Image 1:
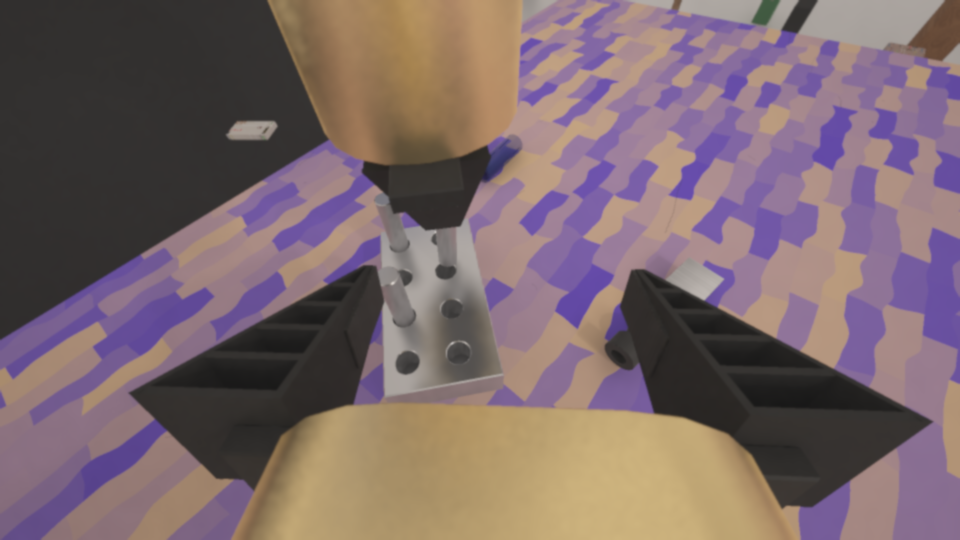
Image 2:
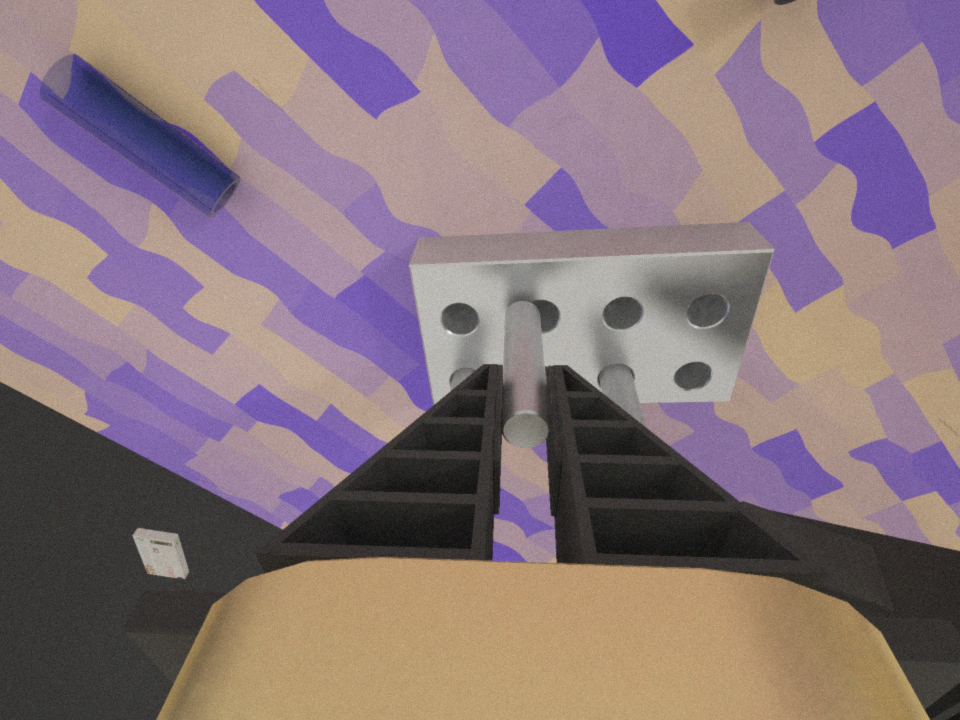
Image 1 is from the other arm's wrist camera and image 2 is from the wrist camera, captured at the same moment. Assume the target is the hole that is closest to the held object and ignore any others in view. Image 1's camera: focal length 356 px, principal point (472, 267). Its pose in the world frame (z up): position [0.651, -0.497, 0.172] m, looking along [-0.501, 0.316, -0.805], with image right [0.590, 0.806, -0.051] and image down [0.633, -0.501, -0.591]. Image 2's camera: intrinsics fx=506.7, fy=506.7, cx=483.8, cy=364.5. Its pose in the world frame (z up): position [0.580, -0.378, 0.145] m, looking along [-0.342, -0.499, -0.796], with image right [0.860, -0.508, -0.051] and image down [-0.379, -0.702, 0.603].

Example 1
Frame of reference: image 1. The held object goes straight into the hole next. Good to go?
No. Swing the held object's tail end 4 degrees left, pivoting on its tip. Move the held object 2.1 mm left and 5.1 mm closer to the camera. Then push it straight in.
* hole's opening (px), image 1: (445, 270)
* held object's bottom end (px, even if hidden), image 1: (447, 259)
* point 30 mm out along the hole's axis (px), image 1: (438, 232)
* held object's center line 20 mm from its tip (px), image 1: (446, 234)
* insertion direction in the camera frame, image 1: [0.05, 0.59, 0.81]
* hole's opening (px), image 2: (540, 317)
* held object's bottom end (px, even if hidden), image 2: (522, 316)
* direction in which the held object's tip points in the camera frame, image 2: [0.05, -0.54, 0.84]
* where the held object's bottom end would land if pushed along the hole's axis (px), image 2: (522, 311)
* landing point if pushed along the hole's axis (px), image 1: (448, 262)
